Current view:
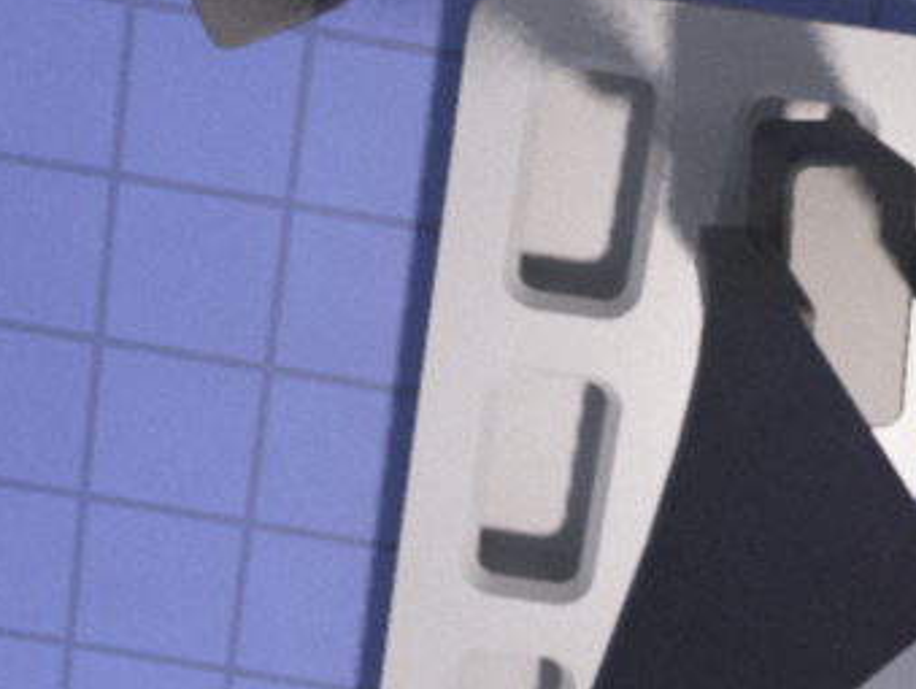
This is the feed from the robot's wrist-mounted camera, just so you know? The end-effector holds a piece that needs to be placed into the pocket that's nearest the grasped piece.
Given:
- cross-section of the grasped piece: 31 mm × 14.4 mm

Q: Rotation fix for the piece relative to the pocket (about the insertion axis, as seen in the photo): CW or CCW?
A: CW
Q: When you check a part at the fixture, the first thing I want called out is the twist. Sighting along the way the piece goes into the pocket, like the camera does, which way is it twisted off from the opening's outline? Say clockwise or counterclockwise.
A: counterclockwise
